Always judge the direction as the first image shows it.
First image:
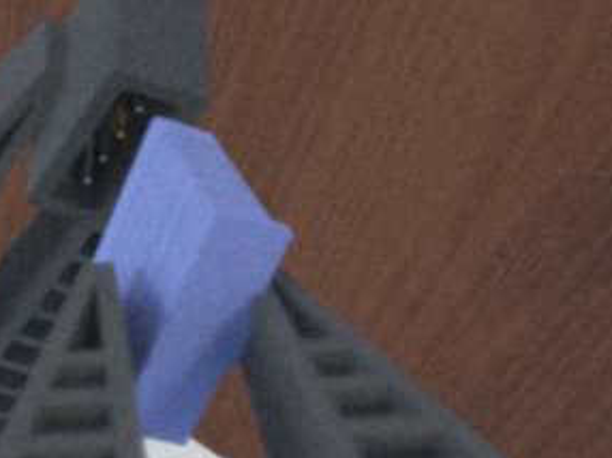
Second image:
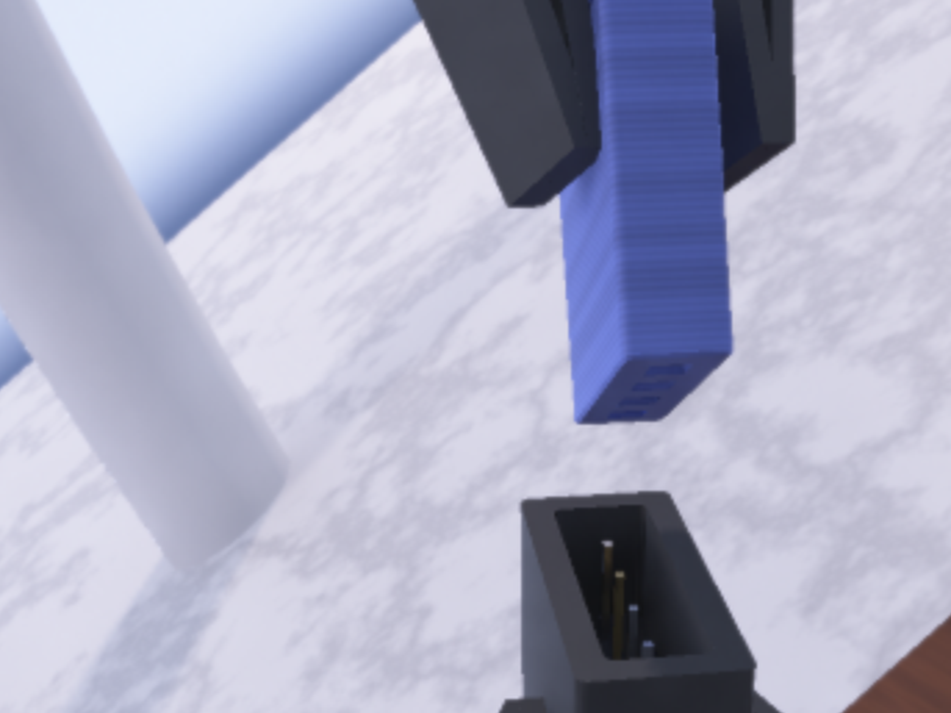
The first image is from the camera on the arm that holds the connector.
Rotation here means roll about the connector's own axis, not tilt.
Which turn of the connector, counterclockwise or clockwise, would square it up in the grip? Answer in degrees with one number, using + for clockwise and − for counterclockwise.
-23
